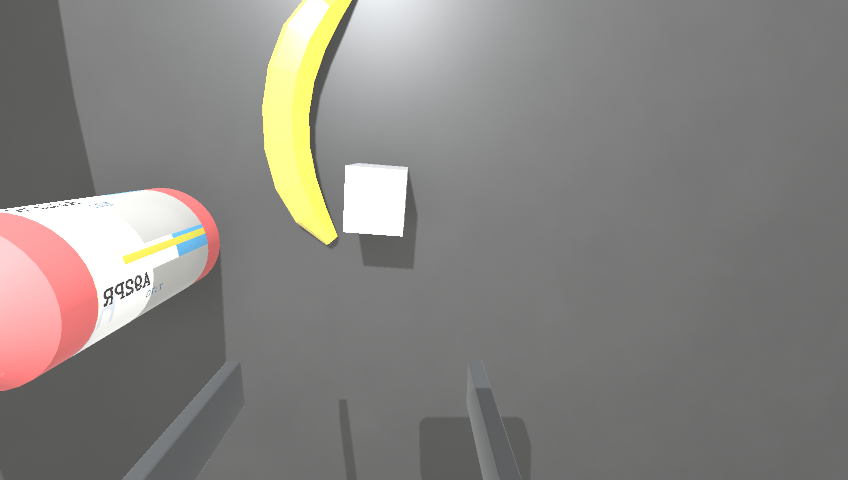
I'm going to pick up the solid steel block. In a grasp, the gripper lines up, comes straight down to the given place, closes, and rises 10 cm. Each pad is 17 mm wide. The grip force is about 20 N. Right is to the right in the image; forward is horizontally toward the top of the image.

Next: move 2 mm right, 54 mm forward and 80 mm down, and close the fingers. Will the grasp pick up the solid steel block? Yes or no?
No

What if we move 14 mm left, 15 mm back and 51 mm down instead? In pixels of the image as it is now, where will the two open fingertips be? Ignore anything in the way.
(262, 349) and (421, 348)

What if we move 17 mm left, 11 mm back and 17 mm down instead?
(220, 382) and (416, 380)

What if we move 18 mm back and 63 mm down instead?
(300, 340) and (448, 340)

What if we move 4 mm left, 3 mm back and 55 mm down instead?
(285, 322) and (442, 321)

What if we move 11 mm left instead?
(210, 382) and (433, 380)

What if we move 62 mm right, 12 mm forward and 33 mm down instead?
(426, 307) and (603, 307)
